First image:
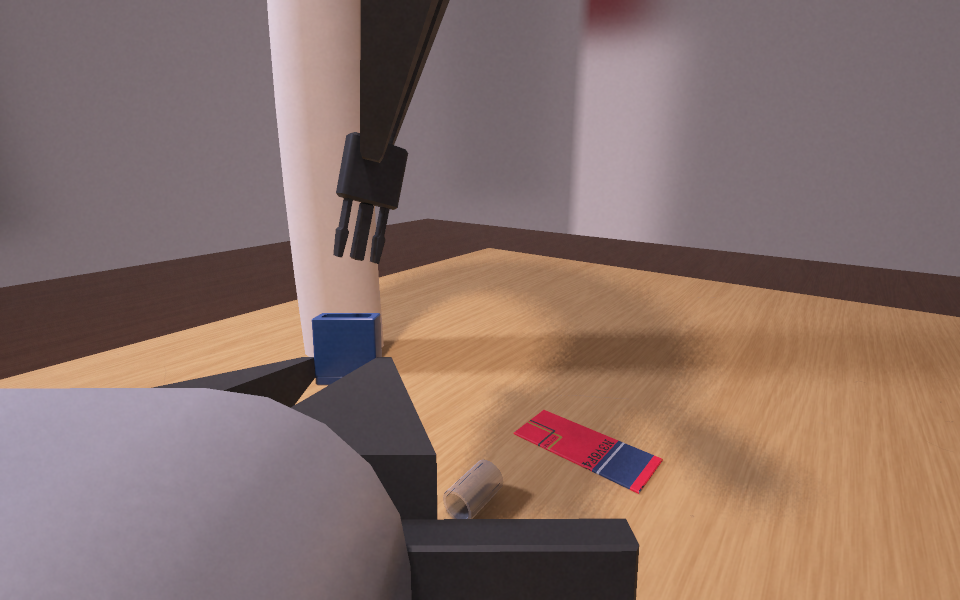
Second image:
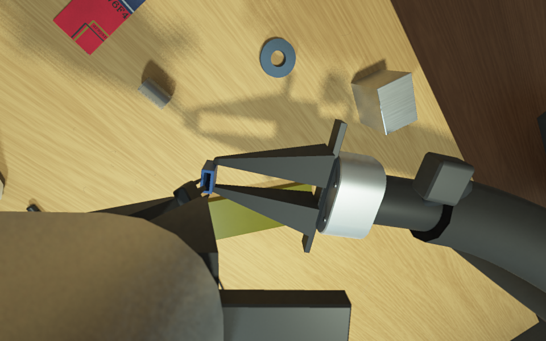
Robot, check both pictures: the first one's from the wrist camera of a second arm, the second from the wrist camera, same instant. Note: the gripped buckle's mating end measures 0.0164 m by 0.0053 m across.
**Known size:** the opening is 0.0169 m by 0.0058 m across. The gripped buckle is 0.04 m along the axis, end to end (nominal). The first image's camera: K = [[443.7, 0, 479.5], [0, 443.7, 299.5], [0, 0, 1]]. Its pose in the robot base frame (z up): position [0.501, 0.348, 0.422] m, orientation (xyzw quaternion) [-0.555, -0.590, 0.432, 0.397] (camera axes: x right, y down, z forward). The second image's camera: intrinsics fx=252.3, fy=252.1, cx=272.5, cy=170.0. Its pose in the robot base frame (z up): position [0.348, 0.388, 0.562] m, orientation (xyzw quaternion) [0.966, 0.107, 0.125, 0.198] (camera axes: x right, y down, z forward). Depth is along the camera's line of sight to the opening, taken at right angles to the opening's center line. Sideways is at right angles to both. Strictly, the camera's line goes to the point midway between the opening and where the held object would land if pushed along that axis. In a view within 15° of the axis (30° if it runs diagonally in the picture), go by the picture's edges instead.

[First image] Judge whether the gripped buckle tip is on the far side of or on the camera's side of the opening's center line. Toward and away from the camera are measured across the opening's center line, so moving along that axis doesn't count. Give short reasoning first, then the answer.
The first image: tip at (356, 259), opening at (346, 315)
The second image: tip at (202, 188), opening at (206, 182)
Let g be the gap along the axis, d the offset away from the first image's camera, and s the offset to the right in the first image
s ≈ 4.1 mm
In the first image it looks 19.2 mm out along the axis: 0.98 g + 0.19 d = 19.2
In the second image it looks -1.1 mm across the axis (right is positive): -0.85 d - 0.53 s = -1.1
Solving: g = 19.8 mm, d = -1.3 mm
So: camera's side

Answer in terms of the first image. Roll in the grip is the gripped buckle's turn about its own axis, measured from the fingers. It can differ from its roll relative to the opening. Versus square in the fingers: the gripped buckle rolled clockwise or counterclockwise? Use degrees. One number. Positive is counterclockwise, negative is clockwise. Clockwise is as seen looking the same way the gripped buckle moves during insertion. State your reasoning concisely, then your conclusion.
Across its tip, its midline runs from (335, 255) to (376, 263)
Square in the fingers, that would run from (334, 255) to (378, 264)
So it's rolled about 26° counterclockwise
So: 26

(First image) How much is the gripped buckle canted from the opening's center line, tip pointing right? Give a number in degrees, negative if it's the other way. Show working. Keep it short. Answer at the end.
Tip at (356, 259)
30 mm back along its center line: (372, 172)
If it were straight, that would be at (352, 169)
The difference has a component of 20.3 px right
At about 3.06 px/mm, that's 20.3 / 3.06 = 6.6 mm
Its rear end leans asin(6.6 / 30) = 13° that way, so its tip points left
So: -13

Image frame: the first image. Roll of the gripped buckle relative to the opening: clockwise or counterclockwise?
counterclockwise
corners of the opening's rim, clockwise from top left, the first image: (320, 317), (325, 314), (372, 314), (368, 317)
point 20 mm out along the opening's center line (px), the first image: (344, 259)
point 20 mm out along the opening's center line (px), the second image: (201, 193)
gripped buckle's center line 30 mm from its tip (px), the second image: (190, 199)
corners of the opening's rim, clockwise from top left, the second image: (203, 172), (211, 173), (209, 191), (202, 190)
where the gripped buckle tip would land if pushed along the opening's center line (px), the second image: (207, 177)
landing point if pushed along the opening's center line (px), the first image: (359, 315)

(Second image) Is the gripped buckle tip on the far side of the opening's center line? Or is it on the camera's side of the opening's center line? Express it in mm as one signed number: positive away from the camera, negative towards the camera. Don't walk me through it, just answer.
-4.2

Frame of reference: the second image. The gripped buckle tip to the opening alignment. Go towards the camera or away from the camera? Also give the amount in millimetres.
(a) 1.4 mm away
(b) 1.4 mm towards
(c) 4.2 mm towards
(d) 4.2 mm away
d
